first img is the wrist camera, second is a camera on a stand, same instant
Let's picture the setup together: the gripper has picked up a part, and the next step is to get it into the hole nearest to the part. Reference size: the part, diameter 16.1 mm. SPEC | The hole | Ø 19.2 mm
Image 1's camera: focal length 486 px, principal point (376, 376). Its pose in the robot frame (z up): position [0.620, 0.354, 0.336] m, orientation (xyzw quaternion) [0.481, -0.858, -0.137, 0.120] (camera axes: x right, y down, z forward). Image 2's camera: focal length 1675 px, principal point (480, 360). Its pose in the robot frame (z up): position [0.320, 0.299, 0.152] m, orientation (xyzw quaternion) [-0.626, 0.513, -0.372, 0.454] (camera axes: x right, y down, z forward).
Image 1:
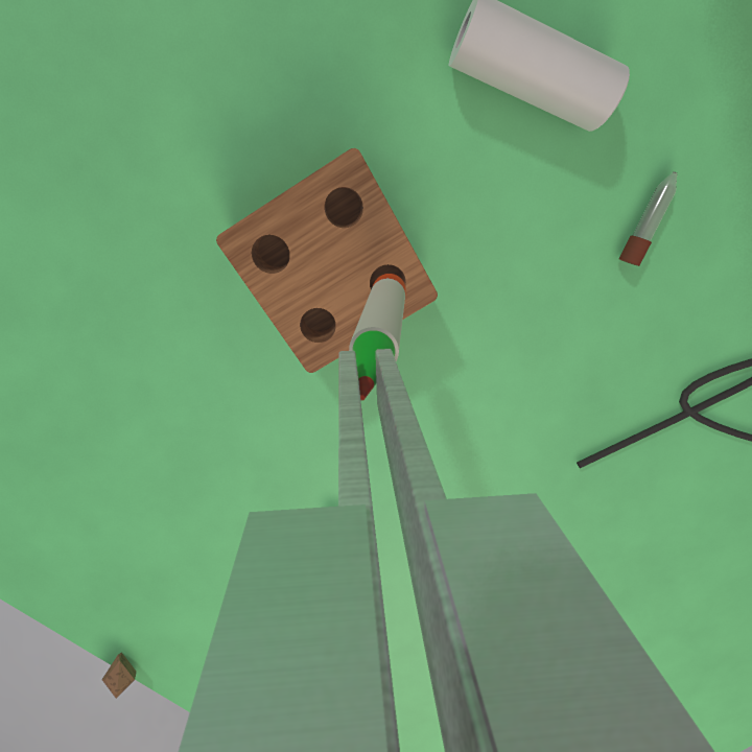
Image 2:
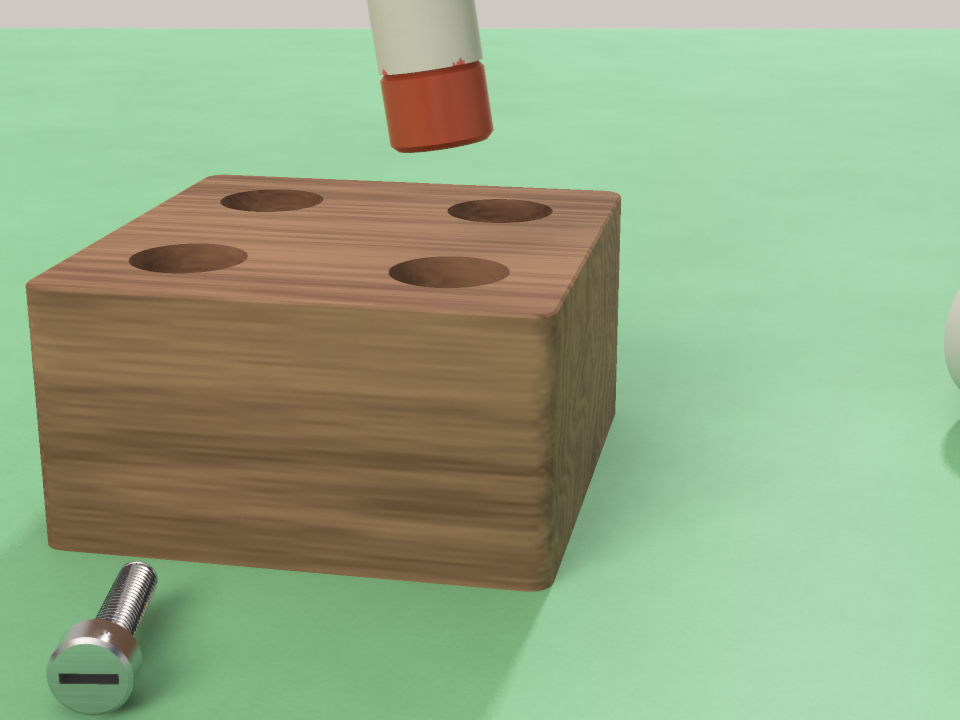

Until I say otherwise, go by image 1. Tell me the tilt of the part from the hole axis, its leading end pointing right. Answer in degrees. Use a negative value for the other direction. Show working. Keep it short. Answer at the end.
Leading end at (389, 289)
50 mm back along its center line: (381, 319)
If it were straight, that would be at (402, 313)
The difference has a component of 20.3 px left
At about 2.56 px/mm, that's 20.3 / 2.56 = 7.9 mm
Its rear end leans asin(7.9 / 50) = 9° that way, so its leading end points right
=> 9

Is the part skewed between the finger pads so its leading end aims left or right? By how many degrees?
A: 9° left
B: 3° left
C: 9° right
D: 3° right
C

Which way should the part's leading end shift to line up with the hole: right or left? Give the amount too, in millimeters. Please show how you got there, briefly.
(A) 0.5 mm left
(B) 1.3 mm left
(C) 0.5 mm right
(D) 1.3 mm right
Leading end at (389, 289), hole at (387, 283)
Gap along the axis ≈ 20.1 mm
Pushed straight in, it lands at (385, 282)
Its miss has a component of 2.4 px left
Scale that way ≈ 1.91 px/mm
Offset = 2.4 / 1.91 = 1.3 mm
=> D

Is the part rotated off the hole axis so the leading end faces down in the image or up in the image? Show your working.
Leading end at (389, 289)
50 mm back along its center line: (381, 319)
If it were straight, that would be at (402, 313)
The difference has a component of 5.9 px down in the image
At about 2.52 px/mm, that's 5.9 / 2.52 = 2.3 mm
Its rear end leans asin(2.3 / 50) = 3° that way, so its leading end points up in the image
=> up

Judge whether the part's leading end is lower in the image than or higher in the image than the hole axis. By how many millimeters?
0.2 mm higher

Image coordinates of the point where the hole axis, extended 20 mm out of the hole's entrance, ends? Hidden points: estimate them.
(391, 290)

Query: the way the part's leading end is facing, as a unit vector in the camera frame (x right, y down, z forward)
[0.08, -0.39, 0.92]

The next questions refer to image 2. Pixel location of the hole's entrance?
(449, 271)

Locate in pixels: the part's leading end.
(443, 144)

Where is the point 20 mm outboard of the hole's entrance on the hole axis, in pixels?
(448, 145)

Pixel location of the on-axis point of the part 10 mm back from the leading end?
(433, 79)

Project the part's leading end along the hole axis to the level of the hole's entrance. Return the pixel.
(443, 270)

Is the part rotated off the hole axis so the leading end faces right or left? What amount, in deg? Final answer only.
8° right

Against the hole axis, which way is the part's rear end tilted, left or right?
left

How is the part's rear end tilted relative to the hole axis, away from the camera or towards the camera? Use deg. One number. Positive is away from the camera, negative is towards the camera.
4
